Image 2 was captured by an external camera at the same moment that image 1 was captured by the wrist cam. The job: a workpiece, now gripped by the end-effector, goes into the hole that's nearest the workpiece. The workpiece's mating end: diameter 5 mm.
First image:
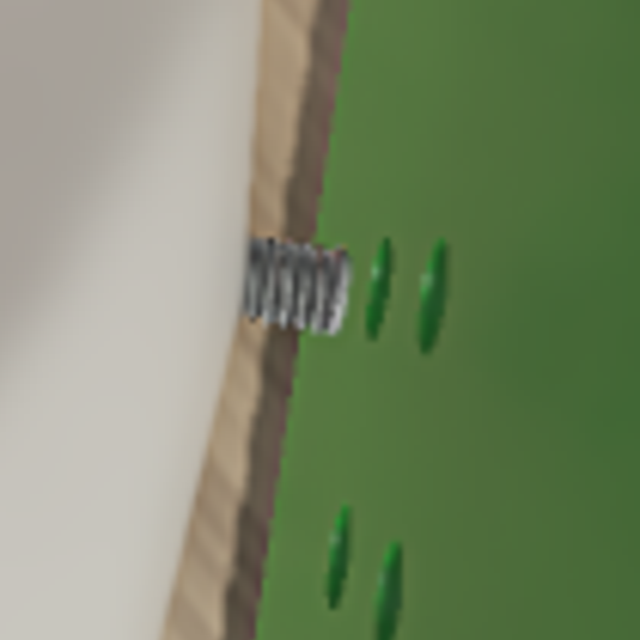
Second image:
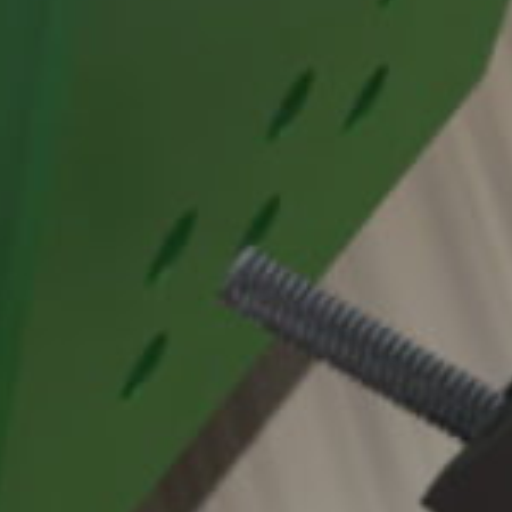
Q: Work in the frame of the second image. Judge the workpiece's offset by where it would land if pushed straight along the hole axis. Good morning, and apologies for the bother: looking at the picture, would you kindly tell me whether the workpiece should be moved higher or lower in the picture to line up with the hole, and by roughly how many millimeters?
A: Lower, by 0.7 mm
